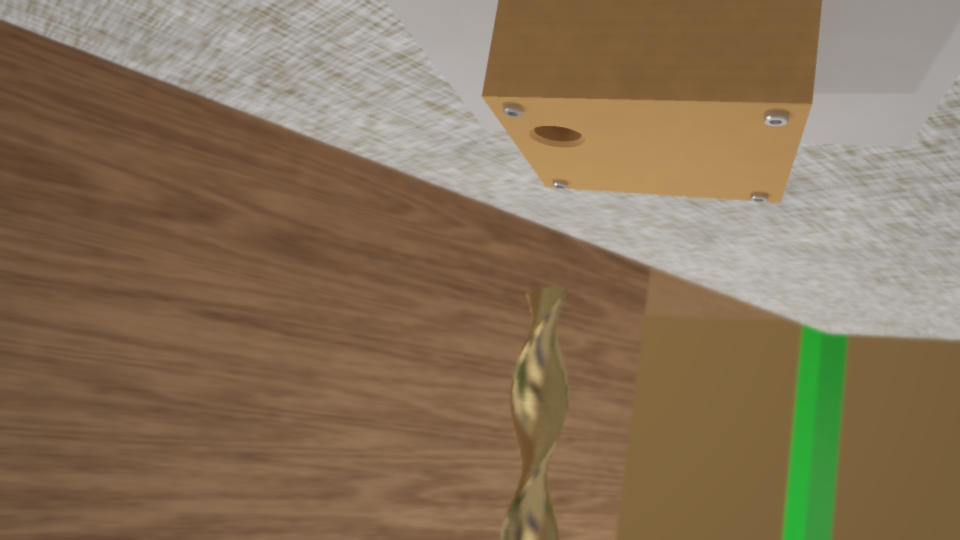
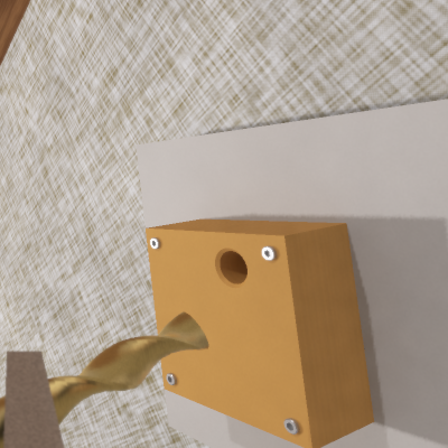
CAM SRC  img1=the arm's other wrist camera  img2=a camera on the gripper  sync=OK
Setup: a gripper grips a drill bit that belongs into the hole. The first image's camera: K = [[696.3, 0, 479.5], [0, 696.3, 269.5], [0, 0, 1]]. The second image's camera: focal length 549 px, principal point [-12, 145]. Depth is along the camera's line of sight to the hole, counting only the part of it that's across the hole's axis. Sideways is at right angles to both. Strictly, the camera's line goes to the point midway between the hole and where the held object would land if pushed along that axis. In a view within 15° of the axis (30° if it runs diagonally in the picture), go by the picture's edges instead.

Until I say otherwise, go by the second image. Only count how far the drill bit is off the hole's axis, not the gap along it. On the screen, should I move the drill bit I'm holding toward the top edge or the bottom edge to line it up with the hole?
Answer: top
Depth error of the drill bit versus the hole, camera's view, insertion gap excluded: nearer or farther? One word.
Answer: nearer
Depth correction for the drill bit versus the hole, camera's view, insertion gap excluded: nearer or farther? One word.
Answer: farther
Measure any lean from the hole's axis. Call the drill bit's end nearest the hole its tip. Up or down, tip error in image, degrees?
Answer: Up 7°
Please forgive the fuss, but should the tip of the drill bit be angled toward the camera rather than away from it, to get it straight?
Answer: Yes
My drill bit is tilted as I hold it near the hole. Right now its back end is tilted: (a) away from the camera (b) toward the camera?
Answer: b
